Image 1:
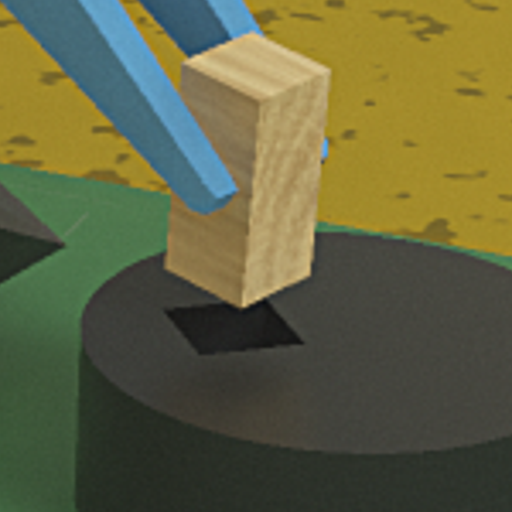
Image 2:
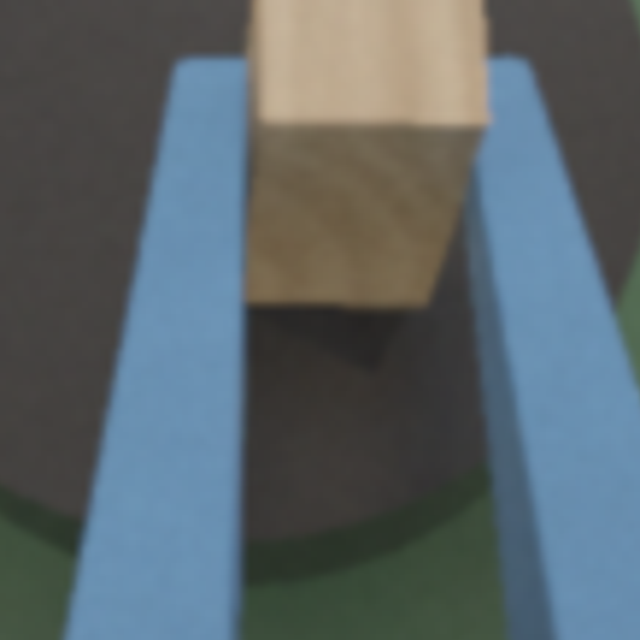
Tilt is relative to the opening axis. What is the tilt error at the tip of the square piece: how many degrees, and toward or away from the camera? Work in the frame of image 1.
6° away from the camera

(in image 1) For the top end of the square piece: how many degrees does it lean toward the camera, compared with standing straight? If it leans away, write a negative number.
+6°

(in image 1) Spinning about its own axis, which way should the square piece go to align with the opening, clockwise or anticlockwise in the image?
It should go clockwise.

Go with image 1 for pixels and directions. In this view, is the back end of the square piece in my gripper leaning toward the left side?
No

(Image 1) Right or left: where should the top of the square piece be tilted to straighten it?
left
